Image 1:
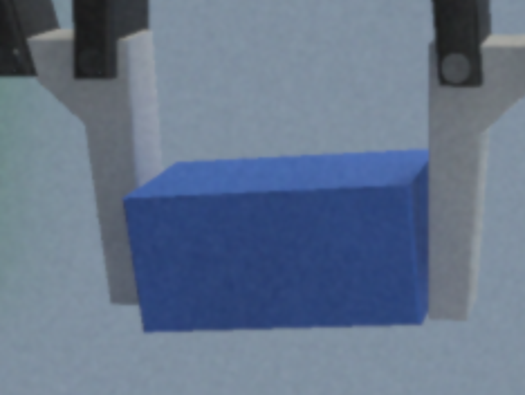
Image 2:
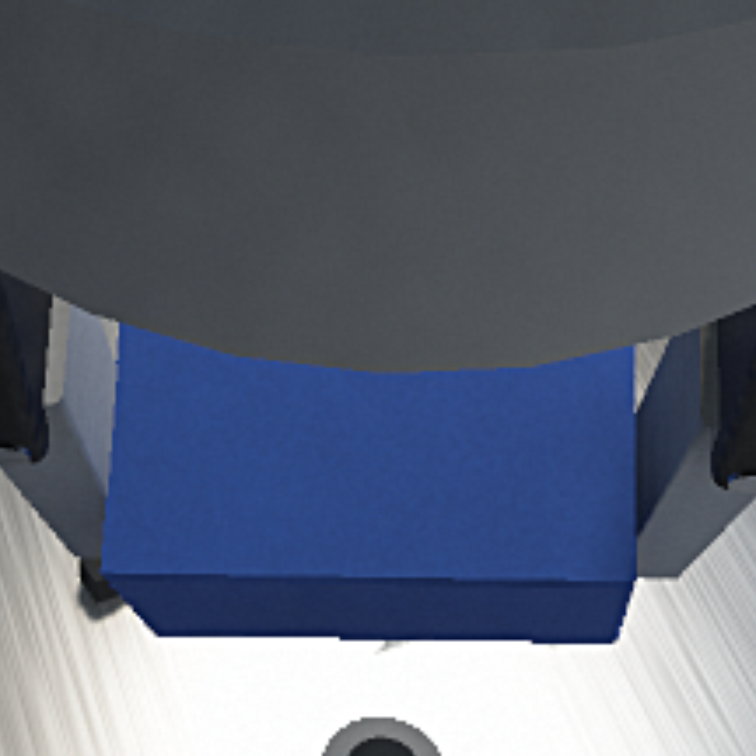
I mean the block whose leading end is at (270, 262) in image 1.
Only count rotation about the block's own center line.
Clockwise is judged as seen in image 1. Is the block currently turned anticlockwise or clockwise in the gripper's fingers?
anticlockwise
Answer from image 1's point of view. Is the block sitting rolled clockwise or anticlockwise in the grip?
anticlockwise
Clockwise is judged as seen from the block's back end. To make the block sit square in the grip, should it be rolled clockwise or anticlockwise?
anticlockwise
